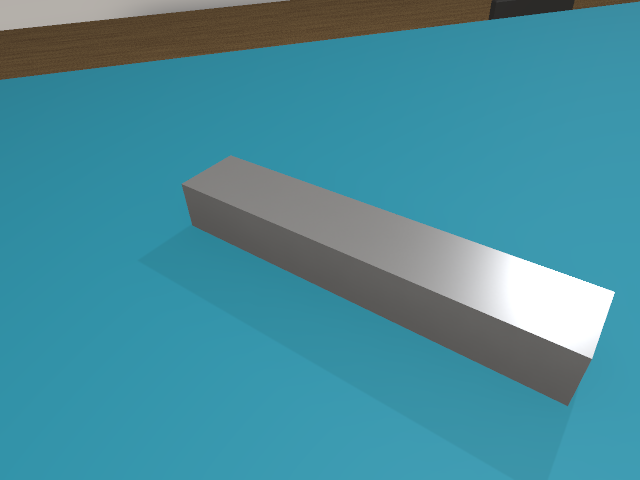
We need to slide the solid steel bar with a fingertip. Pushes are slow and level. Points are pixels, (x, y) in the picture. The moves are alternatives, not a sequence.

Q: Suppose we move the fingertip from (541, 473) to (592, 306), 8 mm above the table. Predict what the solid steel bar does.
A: It slides, and turns counterclockwise by about 20° (seen from above).

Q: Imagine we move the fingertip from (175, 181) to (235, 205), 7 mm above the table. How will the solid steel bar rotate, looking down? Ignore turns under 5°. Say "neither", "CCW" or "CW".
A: neither

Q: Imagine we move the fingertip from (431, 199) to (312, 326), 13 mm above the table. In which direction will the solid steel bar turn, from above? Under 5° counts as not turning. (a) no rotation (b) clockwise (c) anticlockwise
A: b
